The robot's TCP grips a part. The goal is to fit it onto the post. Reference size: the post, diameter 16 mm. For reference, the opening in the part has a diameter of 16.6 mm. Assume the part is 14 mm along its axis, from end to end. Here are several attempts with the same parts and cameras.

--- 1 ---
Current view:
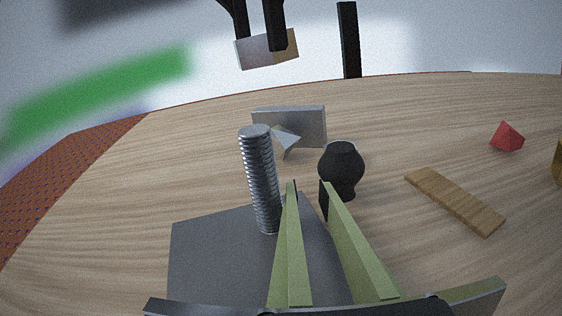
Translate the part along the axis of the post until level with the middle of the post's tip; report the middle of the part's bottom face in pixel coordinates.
[276, 120]

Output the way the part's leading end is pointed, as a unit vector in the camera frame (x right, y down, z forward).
[0.21, 0.87, 0.45]

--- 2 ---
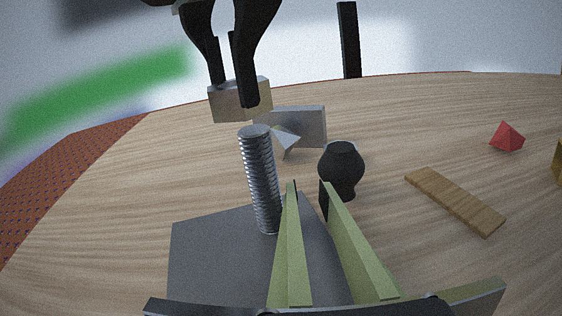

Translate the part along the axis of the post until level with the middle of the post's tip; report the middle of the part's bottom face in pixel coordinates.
[245, 131]

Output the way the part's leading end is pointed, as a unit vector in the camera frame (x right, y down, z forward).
[0.14, 0.88, 0.45]

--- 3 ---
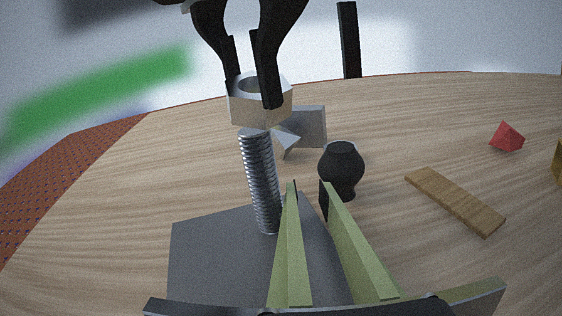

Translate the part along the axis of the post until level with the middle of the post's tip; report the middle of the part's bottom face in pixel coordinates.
[261, 129]

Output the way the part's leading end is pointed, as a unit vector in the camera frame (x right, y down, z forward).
[-0.02, 0.74, 0.67]

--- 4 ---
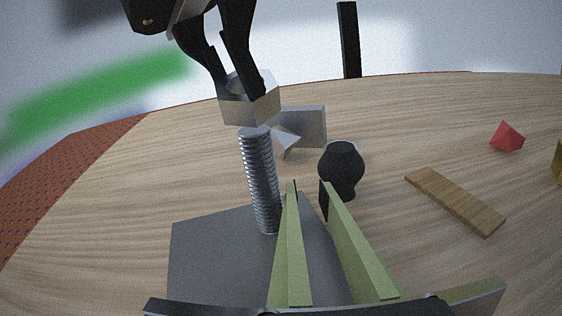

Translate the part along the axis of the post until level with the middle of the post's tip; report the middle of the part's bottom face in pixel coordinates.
[253, 127]

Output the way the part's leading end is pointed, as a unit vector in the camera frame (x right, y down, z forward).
[0.06, 0.66, 0.75]

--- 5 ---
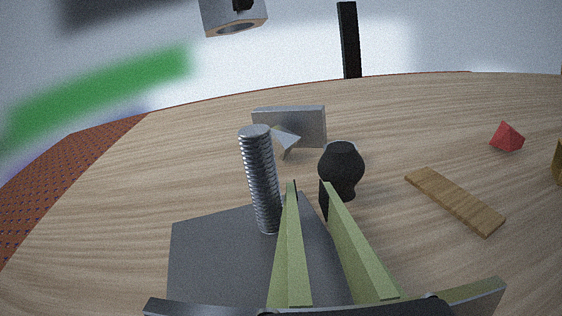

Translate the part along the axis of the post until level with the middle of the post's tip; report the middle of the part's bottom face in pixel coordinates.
[253, 129]

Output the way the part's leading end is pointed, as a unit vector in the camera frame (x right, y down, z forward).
[0.20, 0.92, 0.33]

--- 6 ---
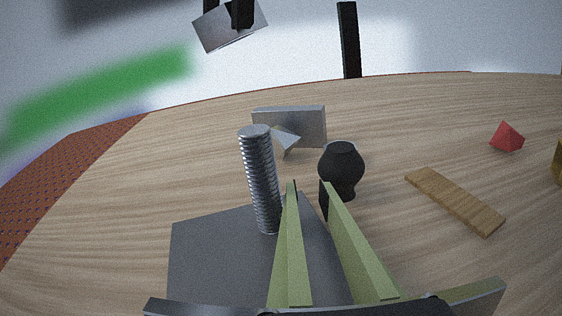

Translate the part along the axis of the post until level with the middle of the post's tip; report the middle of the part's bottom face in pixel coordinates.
[252, 133]

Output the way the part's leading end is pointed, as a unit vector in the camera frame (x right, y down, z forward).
[0.39, 0.82, 0.42]

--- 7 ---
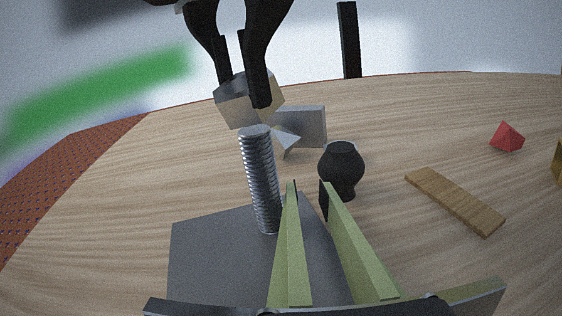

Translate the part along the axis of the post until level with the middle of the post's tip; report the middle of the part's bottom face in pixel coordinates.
[258, 130]

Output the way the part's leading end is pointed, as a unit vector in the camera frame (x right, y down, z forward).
[0.35, 0.69, 0.63]

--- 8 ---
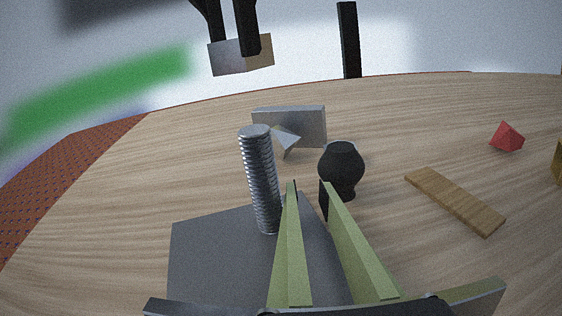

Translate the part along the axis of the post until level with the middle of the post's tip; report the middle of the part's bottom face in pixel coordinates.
[253, 129]

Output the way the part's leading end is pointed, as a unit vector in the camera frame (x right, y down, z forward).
[0.14, 0.88, 0.45]
